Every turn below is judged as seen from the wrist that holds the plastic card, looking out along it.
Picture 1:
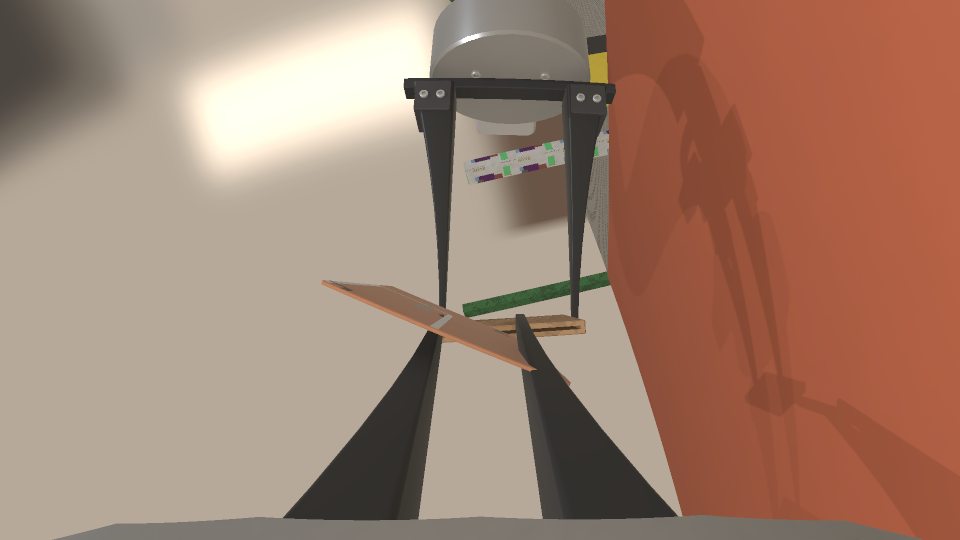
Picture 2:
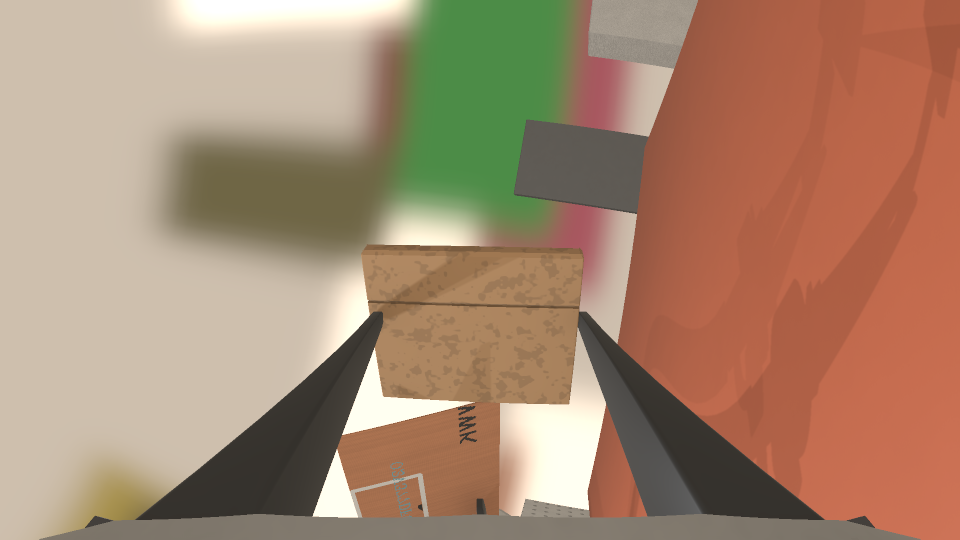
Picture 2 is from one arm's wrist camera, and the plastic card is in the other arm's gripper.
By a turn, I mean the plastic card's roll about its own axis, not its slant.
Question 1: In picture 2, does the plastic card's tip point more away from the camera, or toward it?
Toward
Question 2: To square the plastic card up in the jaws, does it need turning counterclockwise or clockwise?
Counterclockwise
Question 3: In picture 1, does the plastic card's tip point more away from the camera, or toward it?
Away
